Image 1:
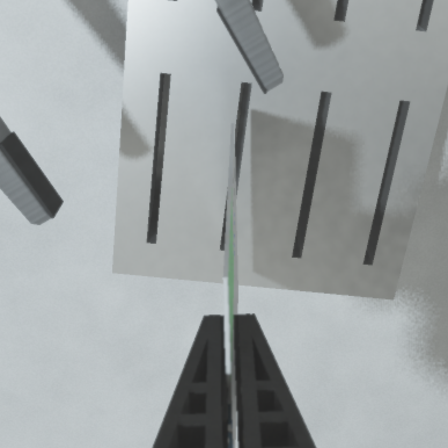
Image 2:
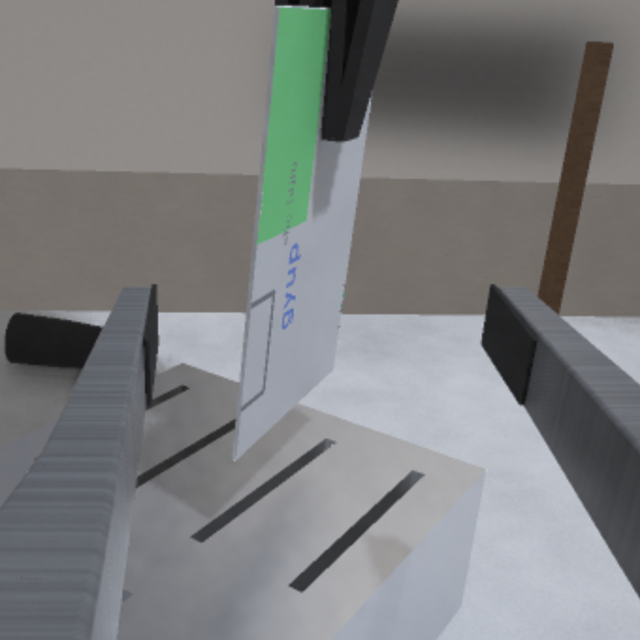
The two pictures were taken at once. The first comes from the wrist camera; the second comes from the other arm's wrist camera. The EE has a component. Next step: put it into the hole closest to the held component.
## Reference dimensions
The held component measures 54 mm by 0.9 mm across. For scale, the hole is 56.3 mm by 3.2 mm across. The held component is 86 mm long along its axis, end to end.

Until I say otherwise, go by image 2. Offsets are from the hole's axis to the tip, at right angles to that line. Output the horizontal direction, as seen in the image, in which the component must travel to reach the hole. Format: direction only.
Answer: left
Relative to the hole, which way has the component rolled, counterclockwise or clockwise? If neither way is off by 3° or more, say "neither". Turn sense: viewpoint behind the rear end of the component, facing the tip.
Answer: counterclockwise
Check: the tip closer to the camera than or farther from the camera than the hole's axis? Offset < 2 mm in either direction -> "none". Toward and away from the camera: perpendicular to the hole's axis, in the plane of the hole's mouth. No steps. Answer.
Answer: farther
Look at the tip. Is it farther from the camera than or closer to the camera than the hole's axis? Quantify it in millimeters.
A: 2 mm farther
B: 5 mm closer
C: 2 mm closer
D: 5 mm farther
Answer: D
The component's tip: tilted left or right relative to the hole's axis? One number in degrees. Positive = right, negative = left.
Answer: -2
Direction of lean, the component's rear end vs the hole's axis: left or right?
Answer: right
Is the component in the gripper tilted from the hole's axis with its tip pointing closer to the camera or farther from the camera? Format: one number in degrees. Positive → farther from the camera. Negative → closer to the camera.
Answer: 1
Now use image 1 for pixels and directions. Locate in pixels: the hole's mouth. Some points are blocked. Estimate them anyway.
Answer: x=235, y=171
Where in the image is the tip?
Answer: x=235, y=210
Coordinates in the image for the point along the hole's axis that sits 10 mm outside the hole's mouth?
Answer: x=235, y=183
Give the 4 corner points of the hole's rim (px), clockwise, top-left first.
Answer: x=241, y=81, x=252, y=83, x=229, y=251, x=219, y=250
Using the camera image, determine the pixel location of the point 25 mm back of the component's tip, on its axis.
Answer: x=233, y=250
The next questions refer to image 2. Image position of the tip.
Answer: x=288, y=410
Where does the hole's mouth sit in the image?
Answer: x=271, y=484
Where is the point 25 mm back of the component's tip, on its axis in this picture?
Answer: x=300, y=308
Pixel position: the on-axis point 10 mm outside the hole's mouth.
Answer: x=274, y=446
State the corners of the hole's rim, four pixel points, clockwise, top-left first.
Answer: x=189, y=537, x=326, y=438, x=337, y=442, x=201, y=543
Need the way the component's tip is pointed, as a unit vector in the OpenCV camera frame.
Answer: [-0.07, 0.92, 0.37]
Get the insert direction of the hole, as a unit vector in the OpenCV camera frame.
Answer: [-0.04, 0.93, 0.36]
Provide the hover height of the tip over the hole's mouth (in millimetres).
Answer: 17
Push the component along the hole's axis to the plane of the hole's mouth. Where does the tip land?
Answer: x=283, y=474
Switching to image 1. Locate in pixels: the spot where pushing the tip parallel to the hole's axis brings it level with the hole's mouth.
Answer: x=233, y=187
